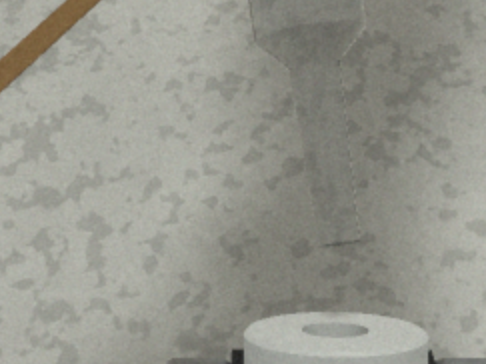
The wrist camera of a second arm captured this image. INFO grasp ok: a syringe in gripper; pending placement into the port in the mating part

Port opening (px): (335, 329)
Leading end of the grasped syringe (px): (339, 243)
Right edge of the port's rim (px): (369, 330)
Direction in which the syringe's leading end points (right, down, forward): [0.15, 0.99, 0.06]
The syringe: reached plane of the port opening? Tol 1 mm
No
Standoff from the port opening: 9.0 mm
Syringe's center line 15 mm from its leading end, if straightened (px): (340, 99)
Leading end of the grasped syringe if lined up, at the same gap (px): (336, 244)
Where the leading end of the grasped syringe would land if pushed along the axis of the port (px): (338, 327)
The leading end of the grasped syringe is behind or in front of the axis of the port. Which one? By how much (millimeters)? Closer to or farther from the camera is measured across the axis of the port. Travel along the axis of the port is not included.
1.1 mm behind
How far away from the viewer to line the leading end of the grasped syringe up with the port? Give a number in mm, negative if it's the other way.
-1.1
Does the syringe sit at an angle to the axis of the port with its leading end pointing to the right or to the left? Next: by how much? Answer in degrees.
9 deg right
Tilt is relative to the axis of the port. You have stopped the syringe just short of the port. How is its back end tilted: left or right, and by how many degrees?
Left, 9°
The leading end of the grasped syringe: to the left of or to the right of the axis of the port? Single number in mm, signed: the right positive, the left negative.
0.3
